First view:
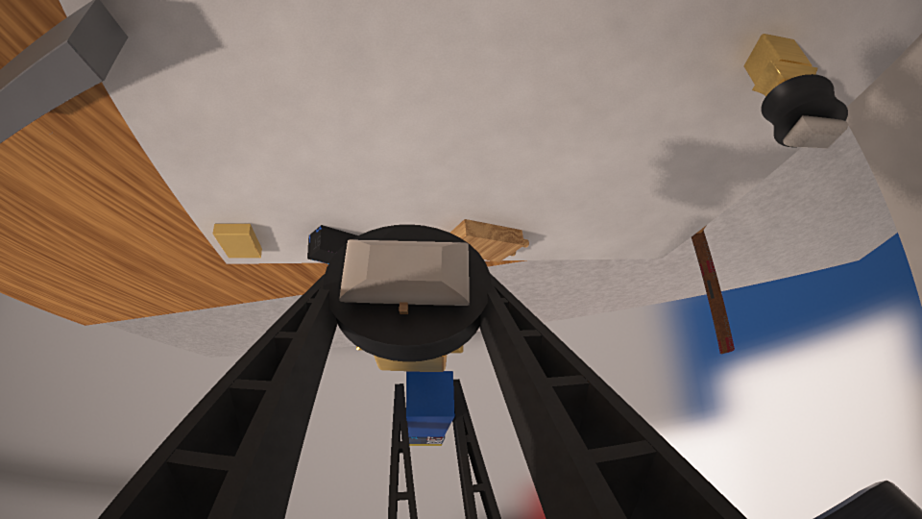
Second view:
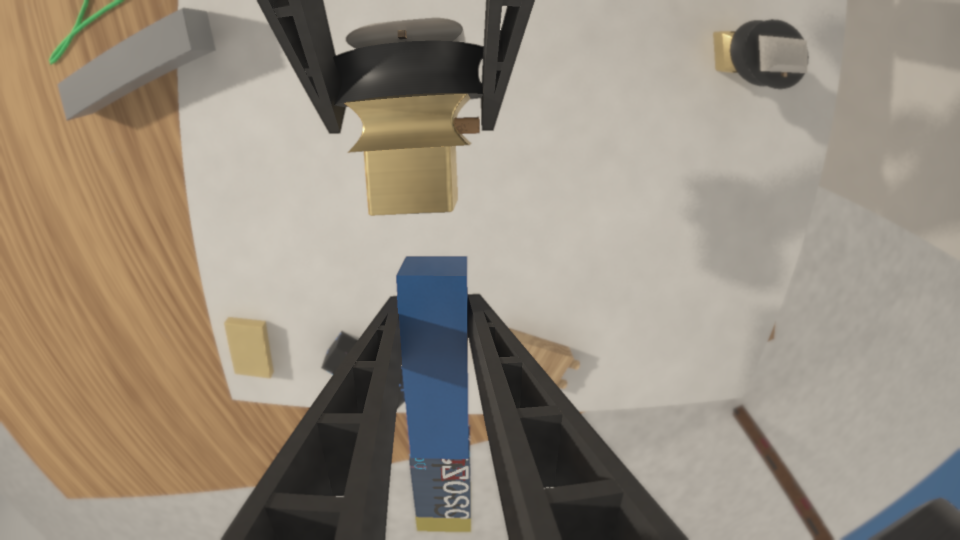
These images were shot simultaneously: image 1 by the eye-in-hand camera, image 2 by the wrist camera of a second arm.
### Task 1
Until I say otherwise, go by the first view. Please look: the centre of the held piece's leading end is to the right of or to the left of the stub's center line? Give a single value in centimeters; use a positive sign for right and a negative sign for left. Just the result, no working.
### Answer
-0.8
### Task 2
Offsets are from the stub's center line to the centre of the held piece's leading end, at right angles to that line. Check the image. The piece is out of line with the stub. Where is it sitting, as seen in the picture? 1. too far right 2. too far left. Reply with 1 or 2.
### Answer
2
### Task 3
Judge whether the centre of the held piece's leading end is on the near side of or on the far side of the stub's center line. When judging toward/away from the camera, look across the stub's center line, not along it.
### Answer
far side
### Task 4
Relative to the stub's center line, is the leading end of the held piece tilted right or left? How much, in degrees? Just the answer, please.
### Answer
right, 2.2°
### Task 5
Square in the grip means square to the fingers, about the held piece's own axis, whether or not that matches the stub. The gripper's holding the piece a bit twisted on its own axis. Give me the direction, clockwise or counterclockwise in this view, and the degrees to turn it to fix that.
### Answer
Counterclockwise, 3.3°
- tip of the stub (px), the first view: (430, 393)
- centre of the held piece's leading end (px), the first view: (412, 339)
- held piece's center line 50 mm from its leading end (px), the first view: (406, 276)
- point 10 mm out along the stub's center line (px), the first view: (431, 387)
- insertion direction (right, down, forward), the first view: [-0.10, 0.51, 0.85]
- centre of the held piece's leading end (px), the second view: (416, 206)
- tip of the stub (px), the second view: (434, 265)
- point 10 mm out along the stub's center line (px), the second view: (433, 230)
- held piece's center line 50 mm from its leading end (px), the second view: (408, 46)
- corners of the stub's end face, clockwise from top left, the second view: (405, 256), (467, 256), (466, 275), (395, 275)
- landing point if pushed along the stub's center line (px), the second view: (417, 248)
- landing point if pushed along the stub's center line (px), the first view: (412, 351)
